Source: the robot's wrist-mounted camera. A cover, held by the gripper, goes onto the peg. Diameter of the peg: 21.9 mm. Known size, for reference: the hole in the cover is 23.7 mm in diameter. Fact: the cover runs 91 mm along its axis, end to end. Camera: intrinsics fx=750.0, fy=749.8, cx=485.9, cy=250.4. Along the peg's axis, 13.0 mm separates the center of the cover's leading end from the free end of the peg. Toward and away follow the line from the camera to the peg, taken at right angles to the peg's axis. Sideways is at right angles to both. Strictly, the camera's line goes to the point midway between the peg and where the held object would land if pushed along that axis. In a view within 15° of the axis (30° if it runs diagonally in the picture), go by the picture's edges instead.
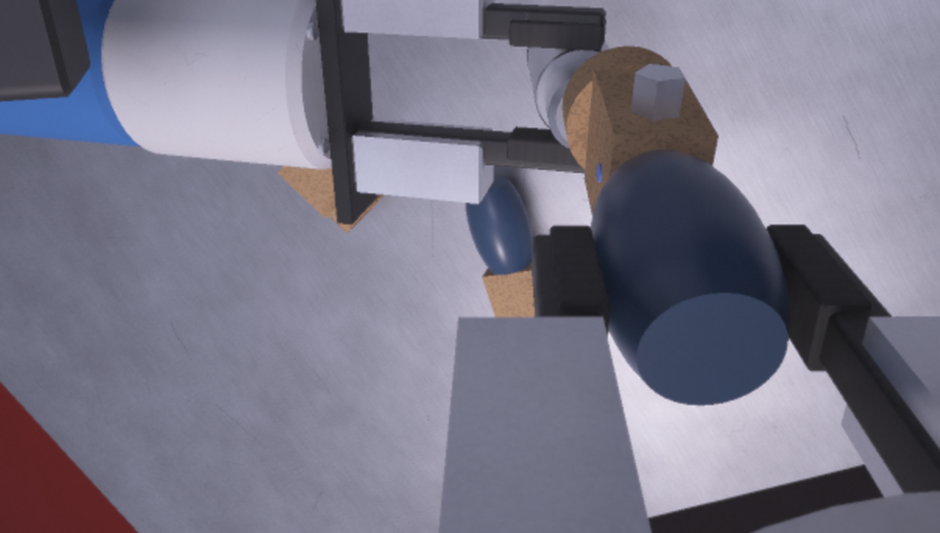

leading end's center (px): (622, 104)
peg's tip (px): (589, 116)
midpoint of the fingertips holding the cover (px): (674, 255)
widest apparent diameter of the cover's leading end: 123 px
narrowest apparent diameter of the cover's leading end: 109 px
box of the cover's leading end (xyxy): [562, 46, 682, 157]
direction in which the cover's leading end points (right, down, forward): [0.01, -0.56, 0.83]
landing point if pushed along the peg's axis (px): (614, 90)
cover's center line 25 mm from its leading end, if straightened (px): (639, 137)

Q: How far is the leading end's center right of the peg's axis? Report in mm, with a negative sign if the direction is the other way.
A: 8.6

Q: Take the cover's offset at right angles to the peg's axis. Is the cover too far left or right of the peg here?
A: right

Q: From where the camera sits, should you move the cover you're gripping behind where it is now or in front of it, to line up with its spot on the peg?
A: Behind

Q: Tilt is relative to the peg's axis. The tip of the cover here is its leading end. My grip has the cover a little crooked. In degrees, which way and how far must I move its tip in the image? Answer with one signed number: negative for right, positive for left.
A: 3°

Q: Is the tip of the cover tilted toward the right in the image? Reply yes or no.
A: yes

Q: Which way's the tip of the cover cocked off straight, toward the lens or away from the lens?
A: Toward
